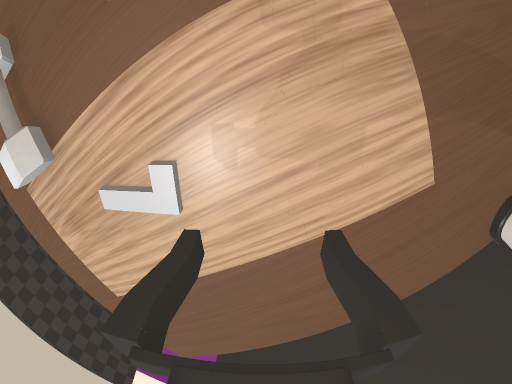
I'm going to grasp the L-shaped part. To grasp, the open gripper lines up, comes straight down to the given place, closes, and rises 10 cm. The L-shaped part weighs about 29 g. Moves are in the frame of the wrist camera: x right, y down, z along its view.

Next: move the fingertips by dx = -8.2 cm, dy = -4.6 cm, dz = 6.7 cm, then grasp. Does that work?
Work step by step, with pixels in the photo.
Open fingertips: (136, 174) and (205, 173)
Their height above the table: 0.7 cm
Way in: clear.
The fingers overlap it by 0.4 cm from their tips.
Width at the pads: 2.4 cm
Once gripped, the pads press on it head-on.
Weight: about 29 g
Center of mass: (143, 194), 3.6 cm horizontally from the middle of where it's gripped
The pads can hold that.
Answer: Yes.

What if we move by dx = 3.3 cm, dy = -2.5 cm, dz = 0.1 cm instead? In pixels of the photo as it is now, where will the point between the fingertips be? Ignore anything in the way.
(318, 199)

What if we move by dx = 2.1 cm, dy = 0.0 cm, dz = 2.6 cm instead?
(291, 235)

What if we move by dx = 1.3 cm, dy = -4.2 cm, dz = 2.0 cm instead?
(282, 172)

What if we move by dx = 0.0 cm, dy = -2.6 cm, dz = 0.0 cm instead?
(262, 197)
